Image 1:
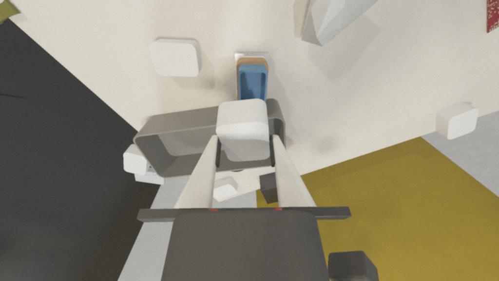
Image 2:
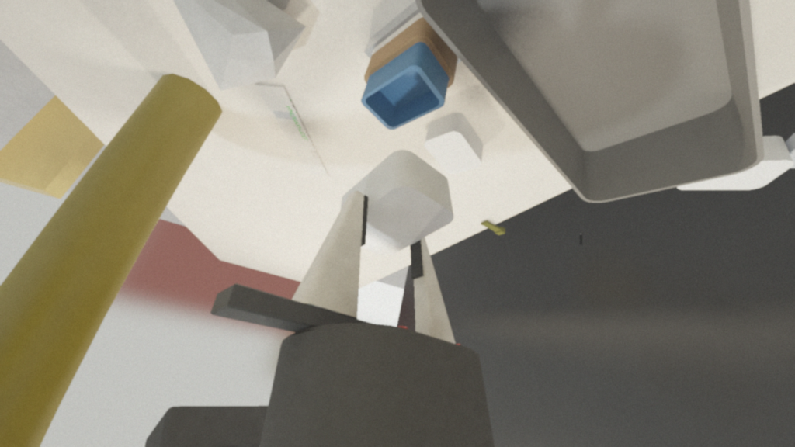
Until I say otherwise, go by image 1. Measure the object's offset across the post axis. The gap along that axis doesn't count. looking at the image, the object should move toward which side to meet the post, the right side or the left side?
the right side
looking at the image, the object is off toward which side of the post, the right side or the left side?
the left side
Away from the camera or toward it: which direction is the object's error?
Away from the camera.
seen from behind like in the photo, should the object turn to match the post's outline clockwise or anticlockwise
clockwise
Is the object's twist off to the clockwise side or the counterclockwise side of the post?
counterclockwise
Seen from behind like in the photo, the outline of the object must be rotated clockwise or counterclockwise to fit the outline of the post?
clockwise
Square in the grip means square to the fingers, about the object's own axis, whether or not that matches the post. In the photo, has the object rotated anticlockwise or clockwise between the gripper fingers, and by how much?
It has rotated 8° anticlockwise between the fingers.
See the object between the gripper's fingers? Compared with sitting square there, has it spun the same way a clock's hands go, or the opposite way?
It has spun the opposite way to a clock's hands, by 8°.
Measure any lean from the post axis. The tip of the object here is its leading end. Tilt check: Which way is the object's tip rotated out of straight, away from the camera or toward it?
The tip is rotated 16° toward the camera.
